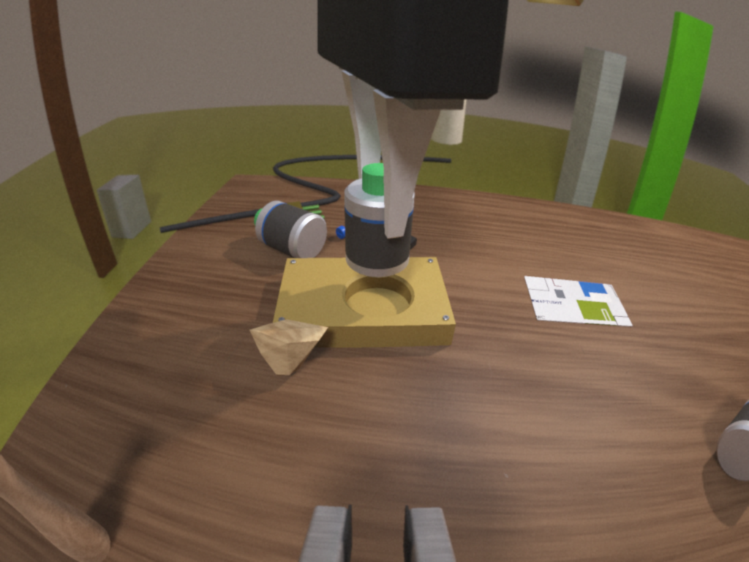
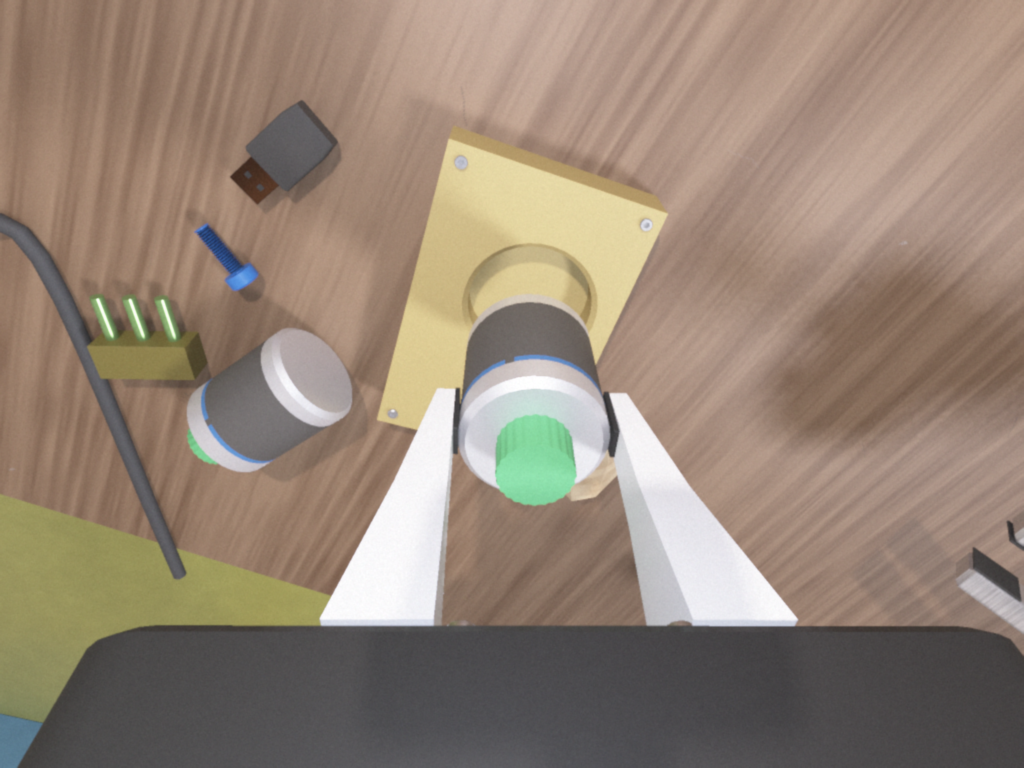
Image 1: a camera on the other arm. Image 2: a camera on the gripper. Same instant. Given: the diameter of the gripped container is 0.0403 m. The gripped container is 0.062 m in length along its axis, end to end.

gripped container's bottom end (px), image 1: (377, 260)
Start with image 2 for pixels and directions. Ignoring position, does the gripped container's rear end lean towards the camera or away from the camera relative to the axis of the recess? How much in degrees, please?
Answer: 0°
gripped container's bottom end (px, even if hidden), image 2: (528, 347)
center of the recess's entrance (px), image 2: (529, 308)
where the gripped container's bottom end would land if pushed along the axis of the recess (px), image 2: (526, 310)
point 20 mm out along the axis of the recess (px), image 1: (379, 268)
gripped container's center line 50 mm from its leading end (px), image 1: (379, 188)
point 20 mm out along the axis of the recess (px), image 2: (531, 335)
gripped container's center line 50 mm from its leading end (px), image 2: (534, 444)
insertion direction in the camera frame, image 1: [-0.02, 0.80, 0.60]
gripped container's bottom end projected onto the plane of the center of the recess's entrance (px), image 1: (376, 292)
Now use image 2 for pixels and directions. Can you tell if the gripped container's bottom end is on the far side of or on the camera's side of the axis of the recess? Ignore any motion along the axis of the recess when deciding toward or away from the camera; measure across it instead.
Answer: far side
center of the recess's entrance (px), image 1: (378, 292)
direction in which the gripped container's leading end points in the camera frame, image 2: [-0.02, -0.57, 0.82]
